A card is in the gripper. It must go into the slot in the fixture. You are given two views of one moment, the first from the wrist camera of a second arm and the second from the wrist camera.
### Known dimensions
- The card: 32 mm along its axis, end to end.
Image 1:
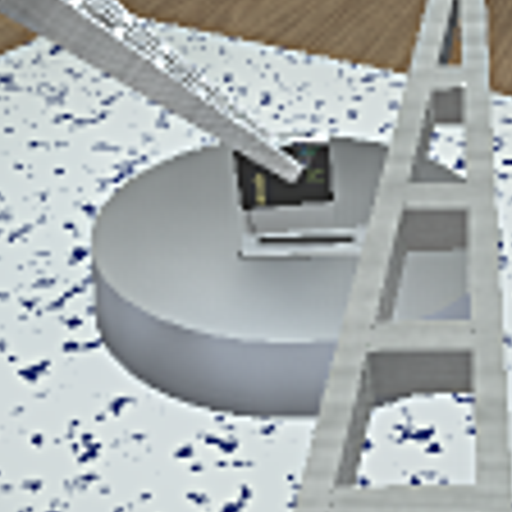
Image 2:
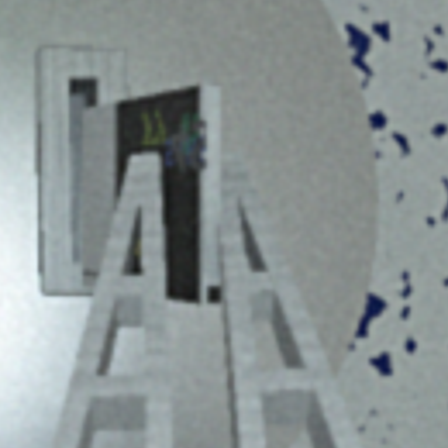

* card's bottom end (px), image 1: (290, 229)
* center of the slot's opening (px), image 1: (306, 240)
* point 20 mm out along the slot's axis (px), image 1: (307, 173)
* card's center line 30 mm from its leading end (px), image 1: (281, 147)
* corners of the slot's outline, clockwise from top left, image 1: (258, 237), (354, 235), (355, 242), (258, 245)
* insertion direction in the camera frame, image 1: [-0.03, 0.93, 0.36]
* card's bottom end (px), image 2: (88, 198)
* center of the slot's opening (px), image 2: (84, 169)
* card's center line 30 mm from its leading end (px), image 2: (204, 194)
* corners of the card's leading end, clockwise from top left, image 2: (82, 109), (96, 109), (95, 287), (81, 287)
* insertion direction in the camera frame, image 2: [-0.16, 0.06, 0.98]
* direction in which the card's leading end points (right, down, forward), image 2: [-0.44, -0.02, 0.90]
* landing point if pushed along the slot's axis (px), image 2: (84, 200)
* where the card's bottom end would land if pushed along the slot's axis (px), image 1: (290, 240)

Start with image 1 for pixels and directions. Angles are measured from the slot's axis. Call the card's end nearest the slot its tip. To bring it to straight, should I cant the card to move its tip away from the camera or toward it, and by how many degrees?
Tip toward the camera, 16.5°

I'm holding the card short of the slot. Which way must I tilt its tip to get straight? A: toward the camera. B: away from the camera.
A

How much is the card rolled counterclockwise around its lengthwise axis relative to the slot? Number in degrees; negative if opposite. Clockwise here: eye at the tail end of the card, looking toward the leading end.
0.0

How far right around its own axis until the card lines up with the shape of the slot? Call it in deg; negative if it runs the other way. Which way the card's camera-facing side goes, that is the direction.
0.0

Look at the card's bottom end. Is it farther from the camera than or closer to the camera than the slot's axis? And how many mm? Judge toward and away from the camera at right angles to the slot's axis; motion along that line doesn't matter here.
0 mm
